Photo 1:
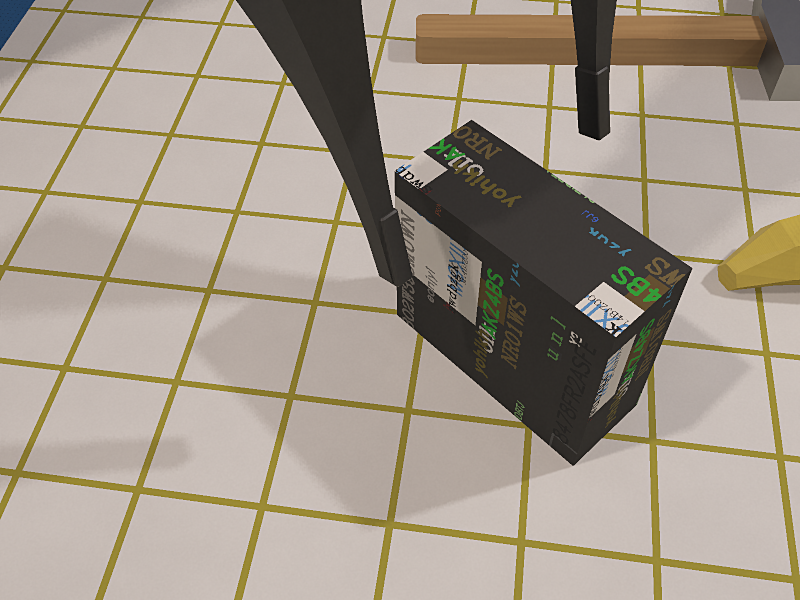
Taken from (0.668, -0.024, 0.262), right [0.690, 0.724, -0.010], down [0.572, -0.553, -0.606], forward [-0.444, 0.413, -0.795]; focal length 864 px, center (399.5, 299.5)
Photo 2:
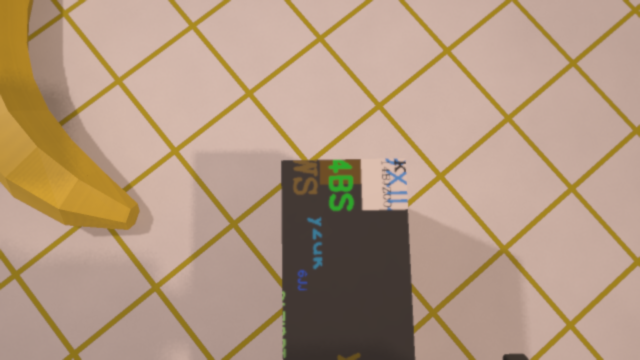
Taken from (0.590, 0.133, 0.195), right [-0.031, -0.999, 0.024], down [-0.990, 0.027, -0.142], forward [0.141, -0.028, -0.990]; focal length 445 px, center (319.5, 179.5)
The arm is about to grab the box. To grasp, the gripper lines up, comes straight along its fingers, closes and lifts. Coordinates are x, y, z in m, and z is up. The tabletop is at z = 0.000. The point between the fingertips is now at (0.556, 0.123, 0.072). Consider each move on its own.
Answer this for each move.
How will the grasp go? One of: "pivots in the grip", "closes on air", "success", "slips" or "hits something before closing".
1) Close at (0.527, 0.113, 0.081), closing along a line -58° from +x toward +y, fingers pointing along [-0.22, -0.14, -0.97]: closes on air
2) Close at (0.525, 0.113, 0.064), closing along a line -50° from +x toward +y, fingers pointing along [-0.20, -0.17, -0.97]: slips
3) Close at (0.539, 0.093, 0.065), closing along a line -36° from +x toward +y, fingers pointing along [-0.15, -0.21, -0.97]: slips
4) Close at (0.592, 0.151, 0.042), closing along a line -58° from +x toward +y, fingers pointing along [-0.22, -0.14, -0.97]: hits something before closing
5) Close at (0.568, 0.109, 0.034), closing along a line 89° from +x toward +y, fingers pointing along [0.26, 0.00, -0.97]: success
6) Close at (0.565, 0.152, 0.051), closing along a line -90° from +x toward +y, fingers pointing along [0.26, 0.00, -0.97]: hits something before closing
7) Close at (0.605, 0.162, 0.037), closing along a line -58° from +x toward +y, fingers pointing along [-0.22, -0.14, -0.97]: closes on air
